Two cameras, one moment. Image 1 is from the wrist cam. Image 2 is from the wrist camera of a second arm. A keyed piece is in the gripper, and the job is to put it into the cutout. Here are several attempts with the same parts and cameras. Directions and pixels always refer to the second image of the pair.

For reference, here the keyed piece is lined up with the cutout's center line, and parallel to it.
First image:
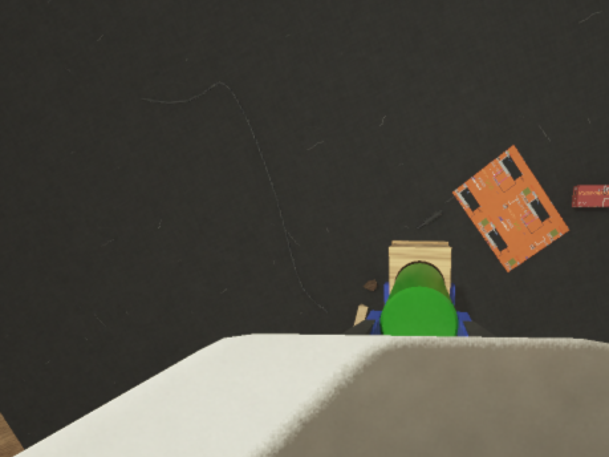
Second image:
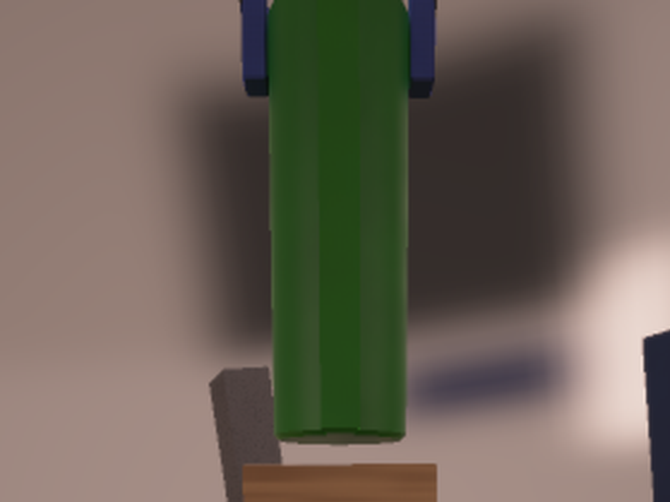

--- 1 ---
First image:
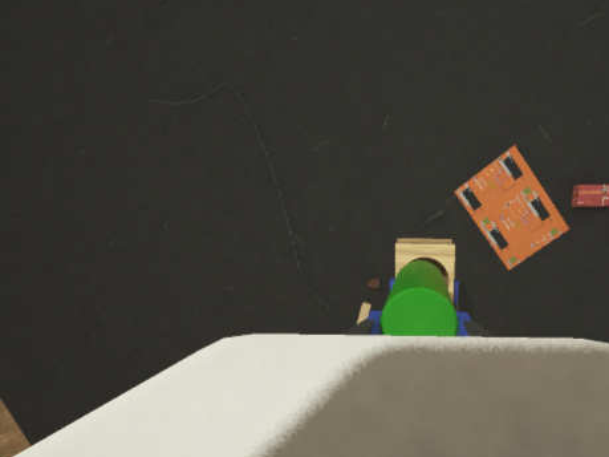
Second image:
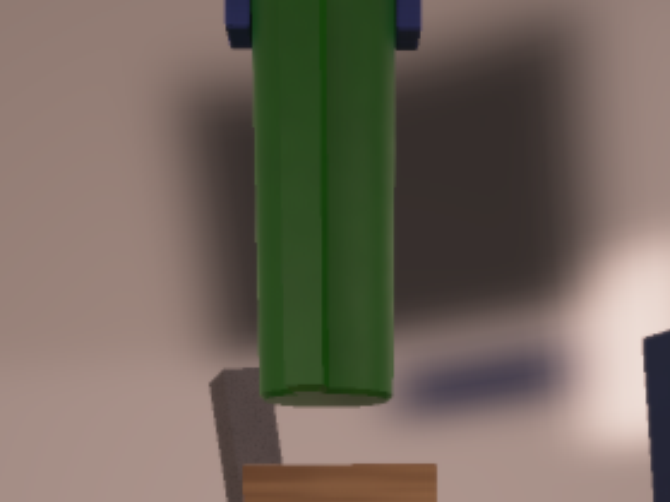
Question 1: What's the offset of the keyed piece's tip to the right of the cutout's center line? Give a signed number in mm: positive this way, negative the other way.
-3.2
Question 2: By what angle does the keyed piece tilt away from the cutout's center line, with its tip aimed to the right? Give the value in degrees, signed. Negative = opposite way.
0
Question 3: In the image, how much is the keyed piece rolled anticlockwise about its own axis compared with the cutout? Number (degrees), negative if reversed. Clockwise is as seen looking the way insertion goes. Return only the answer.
-12
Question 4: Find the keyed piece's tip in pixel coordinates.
[326, 401]

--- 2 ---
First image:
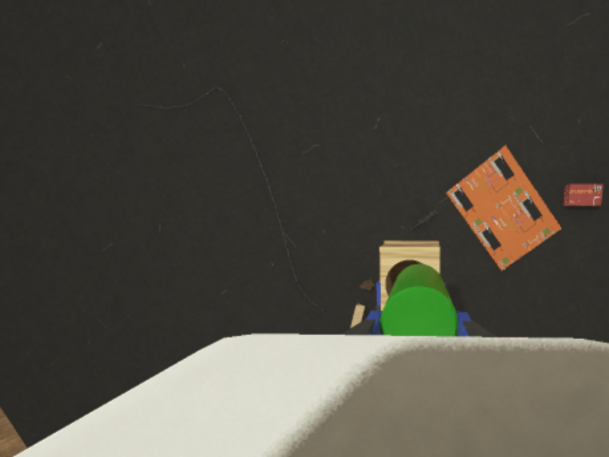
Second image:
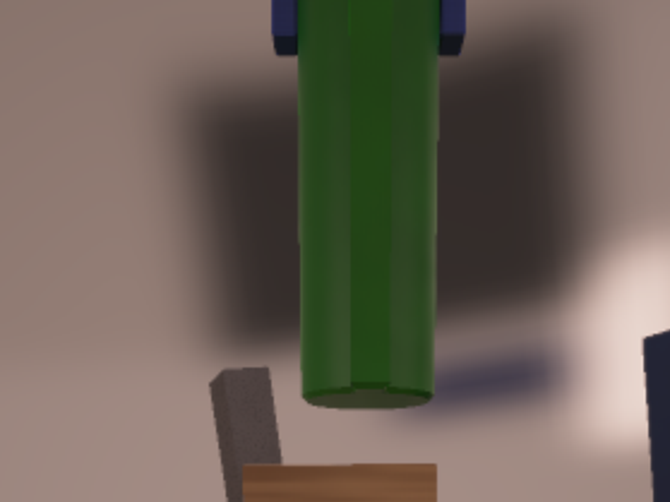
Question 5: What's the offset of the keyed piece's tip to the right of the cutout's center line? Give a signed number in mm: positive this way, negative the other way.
6.6
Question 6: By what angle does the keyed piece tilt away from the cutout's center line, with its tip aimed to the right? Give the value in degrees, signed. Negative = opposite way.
0
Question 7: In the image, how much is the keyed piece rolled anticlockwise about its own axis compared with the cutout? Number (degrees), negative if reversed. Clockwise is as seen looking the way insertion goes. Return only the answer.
-1
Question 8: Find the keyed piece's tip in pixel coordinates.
[367, 402]
